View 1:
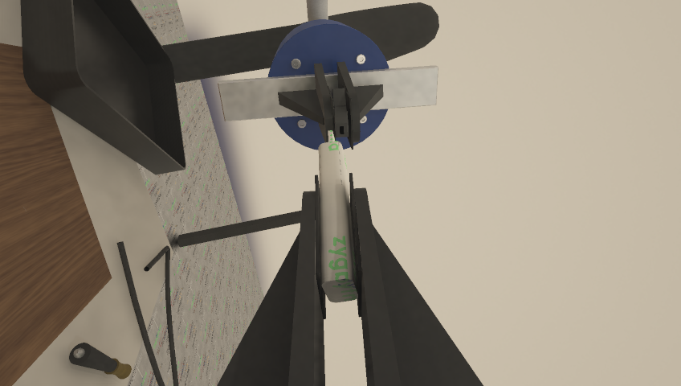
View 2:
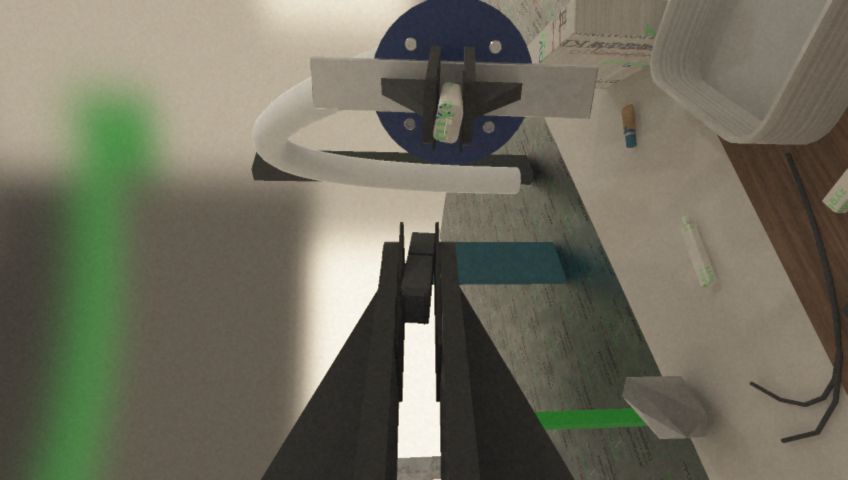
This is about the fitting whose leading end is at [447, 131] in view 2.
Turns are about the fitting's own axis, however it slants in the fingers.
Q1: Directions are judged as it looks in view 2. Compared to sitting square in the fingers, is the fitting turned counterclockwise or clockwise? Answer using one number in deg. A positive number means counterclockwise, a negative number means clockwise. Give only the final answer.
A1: -9.4
